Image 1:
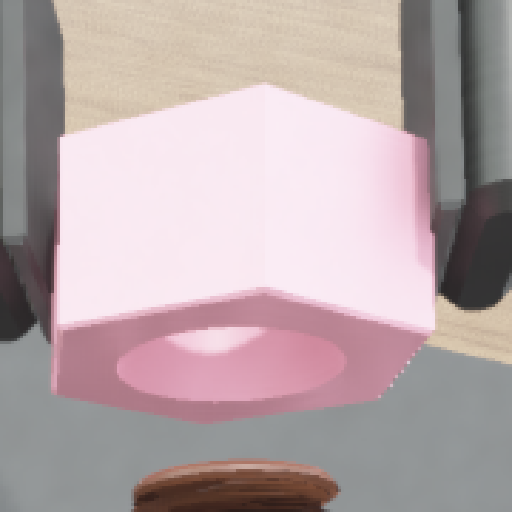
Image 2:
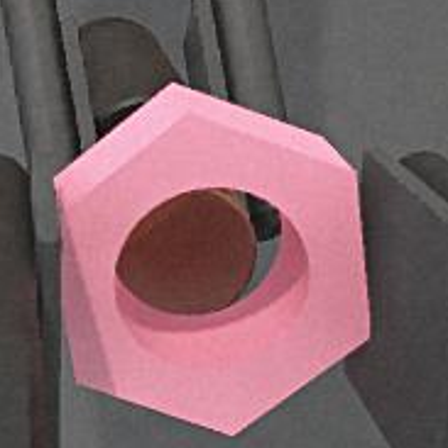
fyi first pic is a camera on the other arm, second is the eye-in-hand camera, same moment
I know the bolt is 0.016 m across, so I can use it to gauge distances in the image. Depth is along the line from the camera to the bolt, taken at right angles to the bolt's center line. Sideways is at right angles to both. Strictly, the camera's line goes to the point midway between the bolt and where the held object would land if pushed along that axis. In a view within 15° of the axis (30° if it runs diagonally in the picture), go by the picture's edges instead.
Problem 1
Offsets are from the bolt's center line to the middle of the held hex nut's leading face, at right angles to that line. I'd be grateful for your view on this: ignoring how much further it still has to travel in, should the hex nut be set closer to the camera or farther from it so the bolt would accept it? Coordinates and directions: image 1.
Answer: farther
